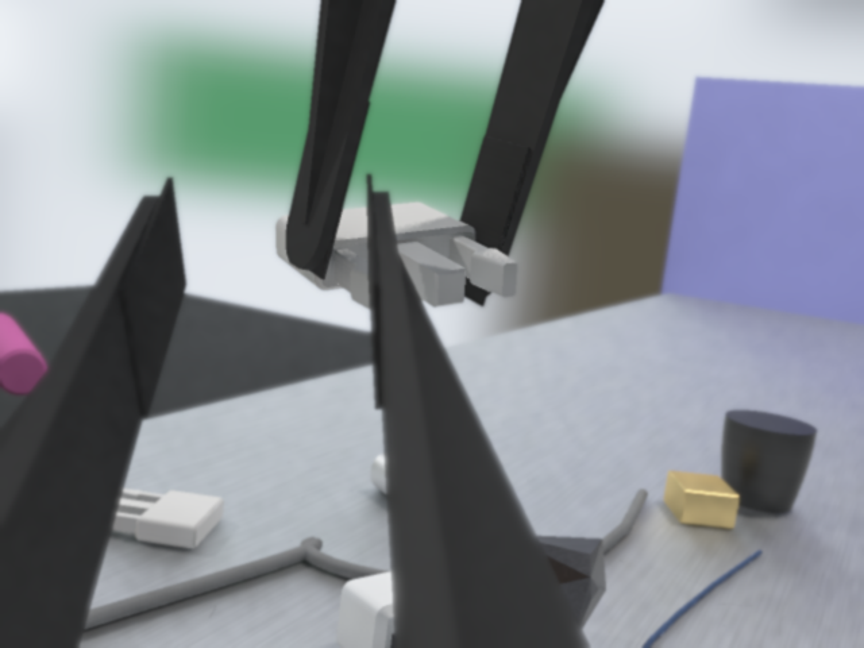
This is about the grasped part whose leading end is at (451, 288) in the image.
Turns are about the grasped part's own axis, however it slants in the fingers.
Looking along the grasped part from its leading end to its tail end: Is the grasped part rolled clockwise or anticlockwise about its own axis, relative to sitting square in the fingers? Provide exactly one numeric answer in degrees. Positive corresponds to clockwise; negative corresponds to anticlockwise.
-17
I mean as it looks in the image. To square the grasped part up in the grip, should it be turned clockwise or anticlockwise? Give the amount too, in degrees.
clockwise, 17°
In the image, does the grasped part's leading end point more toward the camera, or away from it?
toward
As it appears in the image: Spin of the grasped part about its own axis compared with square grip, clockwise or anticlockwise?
anticlockwise
